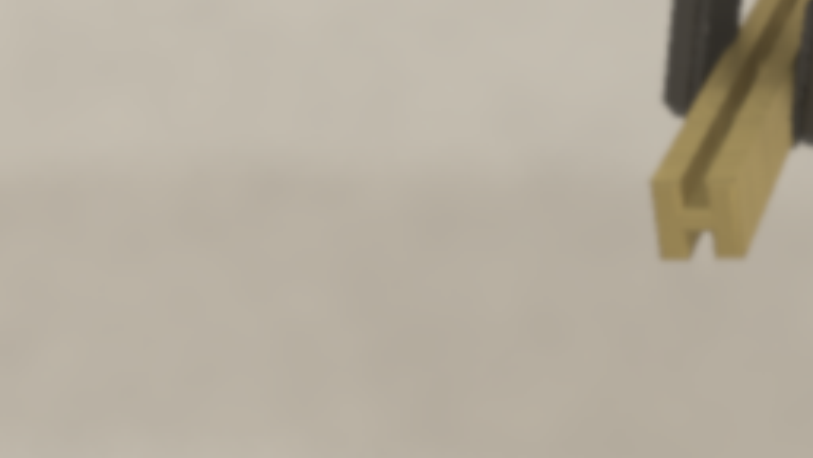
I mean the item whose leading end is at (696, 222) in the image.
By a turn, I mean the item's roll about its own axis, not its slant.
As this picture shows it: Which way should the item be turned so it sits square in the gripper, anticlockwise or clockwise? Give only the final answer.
clockwise
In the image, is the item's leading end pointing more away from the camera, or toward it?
toward
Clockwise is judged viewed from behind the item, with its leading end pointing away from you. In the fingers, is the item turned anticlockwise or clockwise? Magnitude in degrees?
clockwise, 12°
